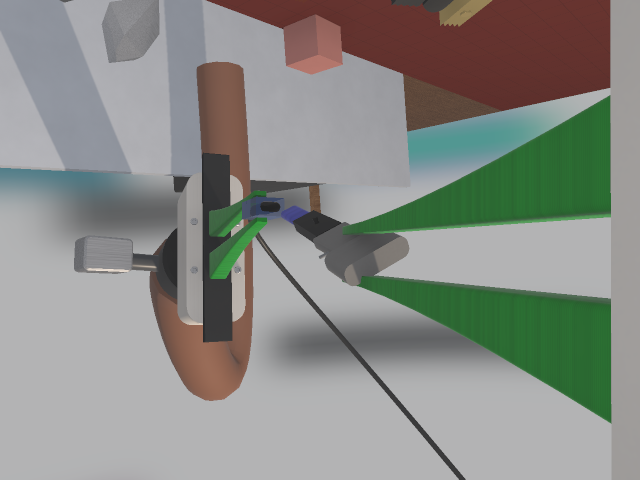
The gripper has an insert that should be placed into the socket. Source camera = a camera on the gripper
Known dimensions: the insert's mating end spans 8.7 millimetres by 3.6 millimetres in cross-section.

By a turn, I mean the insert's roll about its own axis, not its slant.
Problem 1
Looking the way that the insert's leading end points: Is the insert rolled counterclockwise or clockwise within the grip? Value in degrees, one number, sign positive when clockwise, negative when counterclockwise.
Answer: -30

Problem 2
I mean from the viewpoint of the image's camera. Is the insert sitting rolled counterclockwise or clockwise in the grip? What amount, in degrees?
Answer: 30 degrees counterclockwise

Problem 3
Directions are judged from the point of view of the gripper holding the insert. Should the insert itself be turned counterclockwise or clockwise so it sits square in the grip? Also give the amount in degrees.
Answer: 30 degrees clockwise

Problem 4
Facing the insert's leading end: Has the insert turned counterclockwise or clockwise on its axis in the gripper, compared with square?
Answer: clockwise
